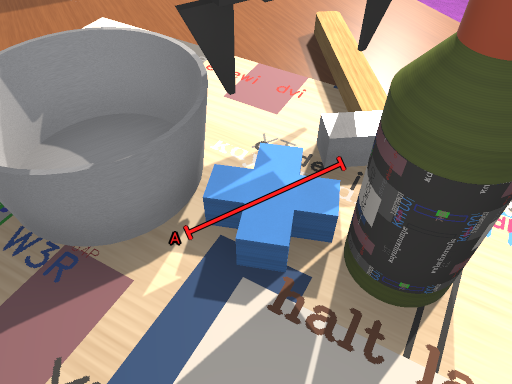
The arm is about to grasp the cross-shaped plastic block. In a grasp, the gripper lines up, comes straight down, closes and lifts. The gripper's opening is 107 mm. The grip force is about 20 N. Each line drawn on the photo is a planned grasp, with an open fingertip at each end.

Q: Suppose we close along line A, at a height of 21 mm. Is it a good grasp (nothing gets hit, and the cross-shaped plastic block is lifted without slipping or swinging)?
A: Yes.
